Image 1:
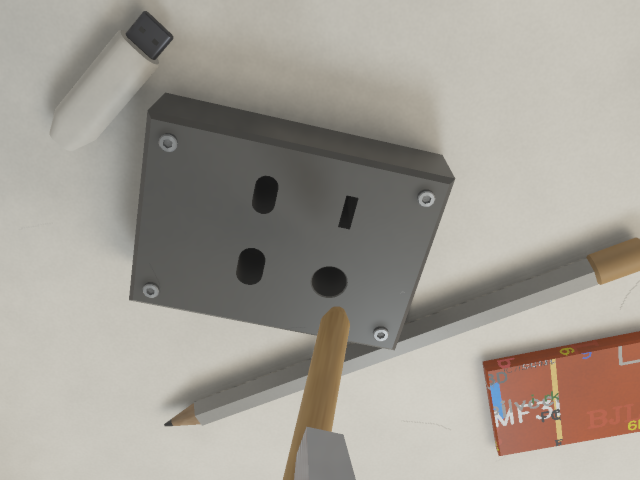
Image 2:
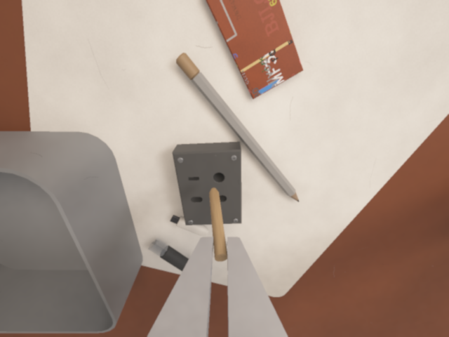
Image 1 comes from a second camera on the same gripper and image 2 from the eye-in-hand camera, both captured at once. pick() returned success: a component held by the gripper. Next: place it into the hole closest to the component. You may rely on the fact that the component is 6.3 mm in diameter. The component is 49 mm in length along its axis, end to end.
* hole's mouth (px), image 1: (329, 282)
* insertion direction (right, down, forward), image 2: [0.00, -0.46, 0.89]
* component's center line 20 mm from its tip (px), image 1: (324, 378)
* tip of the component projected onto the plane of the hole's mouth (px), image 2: (214, 176)
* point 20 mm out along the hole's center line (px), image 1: (330, 329)

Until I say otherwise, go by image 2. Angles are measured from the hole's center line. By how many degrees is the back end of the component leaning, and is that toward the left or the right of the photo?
7°, toward the right.

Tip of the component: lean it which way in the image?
Right
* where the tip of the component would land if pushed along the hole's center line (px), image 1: (335, 272)
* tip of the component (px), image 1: (337, 312)
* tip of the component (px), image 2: (213, 189)
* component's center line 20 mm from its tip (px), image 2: (216, 211)

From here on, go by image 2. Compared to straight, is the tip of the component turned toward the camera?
Yes

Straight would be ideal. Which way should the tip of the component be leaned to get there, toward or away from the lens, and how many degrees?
Away from the lens, 6°
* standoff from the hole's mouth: 18 mm
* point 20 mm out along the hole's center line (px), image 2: (218, 192)
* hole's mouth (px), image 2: (218, 177)

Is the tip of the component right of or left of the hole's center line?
left

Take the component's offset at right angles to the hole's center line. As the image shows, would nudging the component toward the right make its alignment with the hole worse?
No

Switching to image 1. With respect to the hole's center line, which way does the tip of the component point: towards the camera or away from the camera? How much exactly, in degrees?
4 degrees towards

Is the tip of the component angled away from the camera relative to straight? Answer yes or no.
no

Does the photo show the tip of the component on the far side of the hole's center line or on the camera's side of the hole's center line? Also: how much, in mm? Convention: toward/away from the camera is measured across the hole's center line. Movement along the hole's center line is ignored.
3 mm to the camera's side

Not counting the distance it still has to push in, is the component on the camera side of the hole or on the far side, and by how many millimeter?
On the camera side, 3 mm.

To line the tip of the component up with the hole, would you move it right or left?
left

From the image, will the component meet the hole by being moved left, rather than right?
Yes
